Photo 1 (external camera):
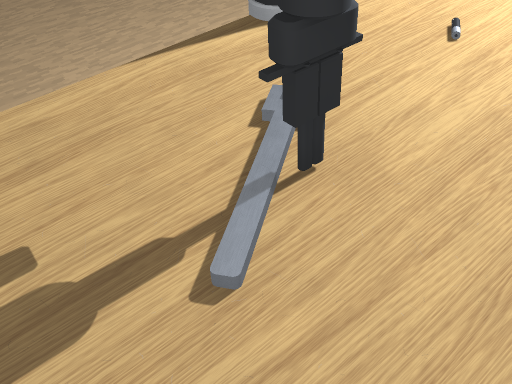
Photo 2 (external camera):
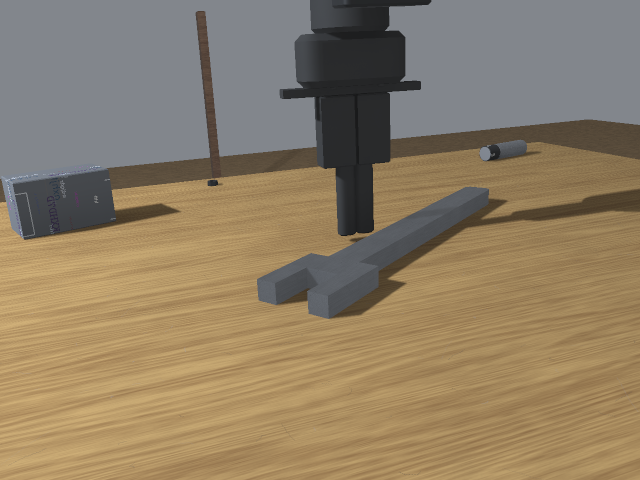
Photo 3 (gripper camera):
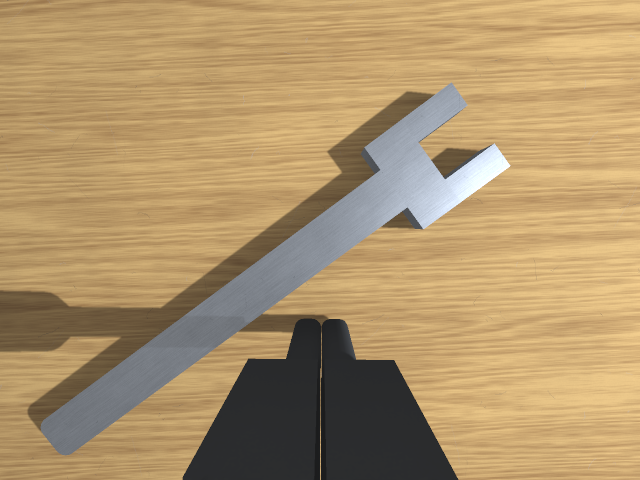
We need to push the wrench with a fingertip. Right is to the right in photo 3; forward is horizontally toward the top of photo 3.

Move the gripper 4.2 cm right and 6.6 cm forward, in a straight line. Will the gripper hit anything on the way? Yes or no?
Yes

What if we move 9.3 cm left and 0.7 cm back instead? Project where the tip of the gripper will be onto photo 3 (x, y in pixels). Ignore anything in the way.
[142, 339]

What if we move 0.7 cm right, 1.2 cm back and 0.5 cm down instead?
[334, 345]

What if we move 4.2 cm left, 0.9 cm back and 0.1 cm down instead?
[241, 344]

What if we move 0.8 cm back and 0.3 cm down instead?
[321, 340]
